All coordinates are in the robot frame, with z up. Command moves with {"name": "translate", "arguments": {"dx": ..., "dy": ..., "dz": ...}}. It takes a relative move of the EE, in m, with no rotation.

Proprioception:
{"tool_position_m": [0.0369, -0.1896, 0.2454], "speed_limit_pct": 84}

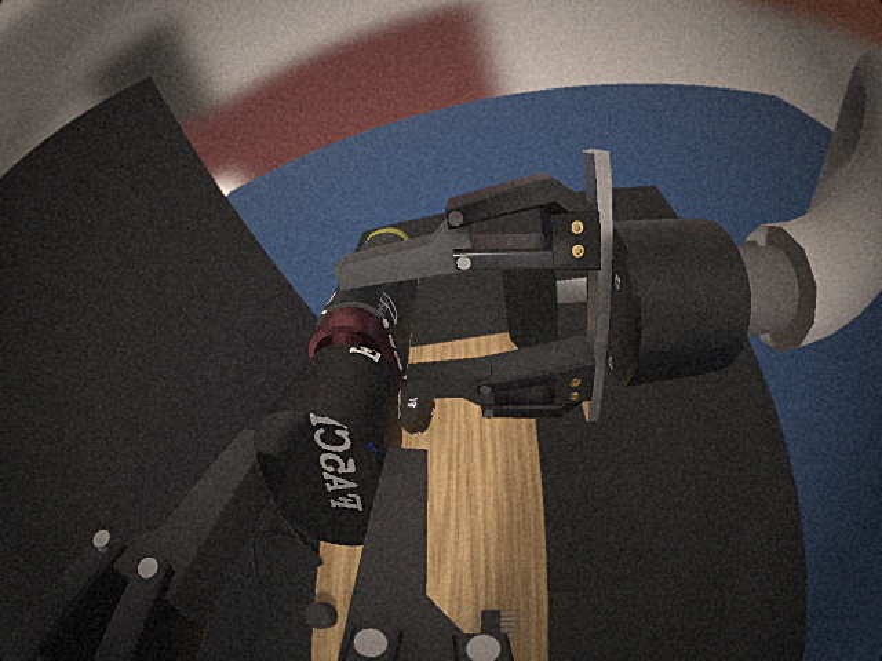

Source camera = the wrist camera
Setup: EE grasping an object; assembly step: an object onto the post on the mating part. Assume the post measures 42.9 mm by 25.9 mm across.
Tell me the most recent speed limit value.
84%
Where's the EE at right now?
[0.0369, -0.1896, 0.2454]
